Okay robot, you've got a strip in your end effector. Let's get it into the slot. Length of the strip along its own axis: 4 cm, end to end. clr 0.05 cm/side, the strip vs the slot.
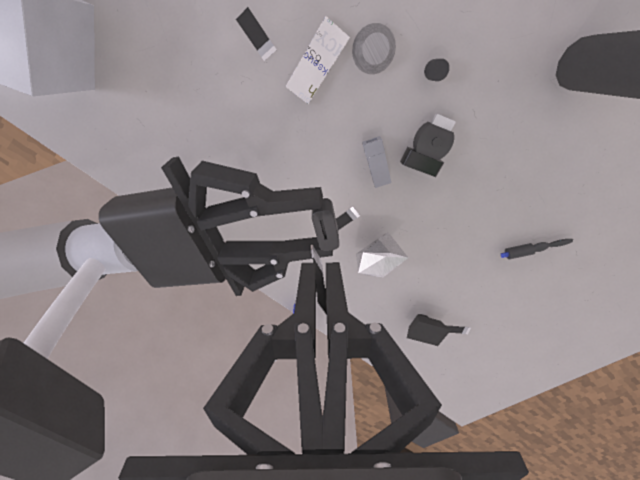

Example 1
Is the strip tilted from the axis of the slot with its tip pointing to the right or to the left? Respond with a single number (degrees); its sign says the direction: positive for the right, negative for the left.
-5.0
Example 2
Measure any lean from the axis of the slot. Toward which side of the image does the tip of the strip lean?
Left
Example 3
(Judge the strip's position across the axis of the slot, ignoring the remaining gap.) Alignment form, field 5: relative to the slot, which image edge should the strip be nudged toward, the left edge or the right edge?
Right edge
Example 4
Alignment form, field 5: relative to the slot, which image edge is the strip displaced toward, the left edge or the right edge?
Left edge
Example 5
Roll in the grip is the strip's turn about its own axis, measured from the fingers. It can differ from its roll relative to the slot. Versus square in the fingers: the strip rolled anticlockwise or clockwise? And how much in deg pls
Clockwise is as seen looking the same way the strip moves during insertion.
20.5 deg anticlockwise
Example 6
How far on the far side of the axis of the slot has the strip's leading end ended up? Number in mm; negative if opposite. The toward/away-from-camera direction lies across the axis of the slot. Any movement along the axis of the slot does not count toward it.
-2
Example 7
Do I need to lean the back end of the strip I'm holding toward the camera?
Yes.
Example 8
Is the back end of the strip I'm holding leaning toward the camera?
No.
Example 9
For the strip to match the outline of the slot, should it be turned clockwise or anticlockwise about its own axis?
Clockwise
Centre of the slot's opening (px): [323, 230]
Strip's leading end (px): [316, 253]
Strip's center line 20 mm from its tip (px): [319, 279]
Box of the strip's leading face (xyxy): [310, 244, 321, 261]
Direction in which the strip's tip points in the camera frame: [-0.10, -0.69, 0.72]
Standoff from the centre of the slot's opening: 25 mm
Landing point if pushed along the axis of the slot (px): [316, 228]
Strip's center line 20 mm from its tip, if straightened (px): [316, 277]
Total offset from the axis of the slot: 5 mm
